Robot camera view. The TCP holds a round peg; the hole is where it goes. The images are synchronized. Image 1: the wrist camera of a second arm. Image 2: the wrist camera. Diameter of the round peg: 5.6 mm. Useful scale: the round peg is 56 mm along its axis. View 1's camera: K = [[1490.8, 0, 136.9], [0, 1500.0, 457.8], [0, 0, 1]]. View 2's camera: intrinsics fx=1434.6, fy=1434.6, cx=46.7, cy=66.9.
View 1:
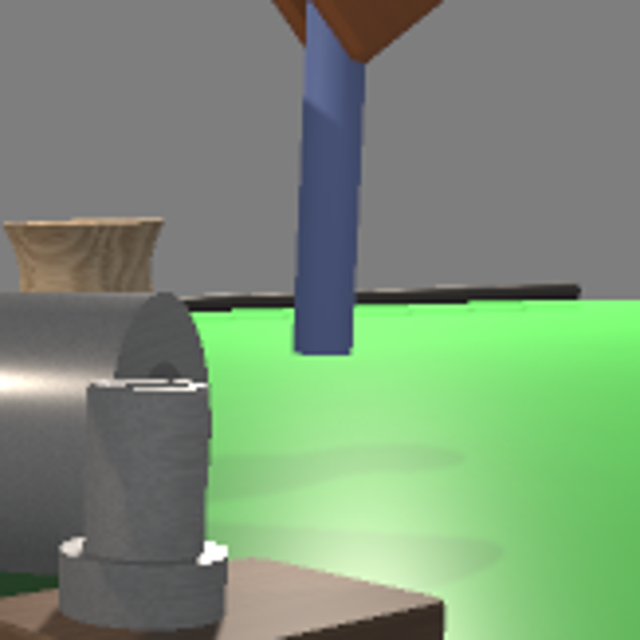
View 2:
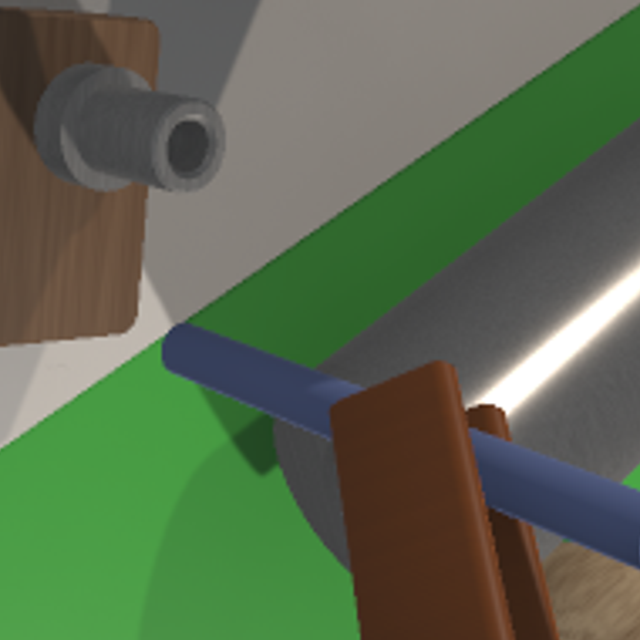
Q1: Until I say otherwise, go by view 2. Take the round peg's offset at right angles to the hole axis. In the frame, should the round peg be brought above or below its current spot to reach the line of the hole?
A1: Above
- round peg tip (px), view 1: (322, 354)
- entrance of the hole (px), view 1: (149, 383)
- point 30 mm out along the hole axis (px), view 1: (160, 21)
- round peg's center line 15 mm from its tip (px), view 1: (329, 192)
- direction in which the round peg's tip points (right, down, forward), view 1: [-0.03, 0.99, 0.13]
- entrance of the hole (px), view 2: (191, 146)
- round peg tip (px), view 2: (181, 348)
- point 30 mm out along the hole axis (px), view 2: (405, 193)
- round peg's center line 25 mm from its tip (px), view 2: (353, 416)
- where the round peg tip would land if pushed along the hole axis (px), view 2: (168, 343)
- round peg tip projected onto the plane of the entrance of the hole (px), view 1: (320, 377)
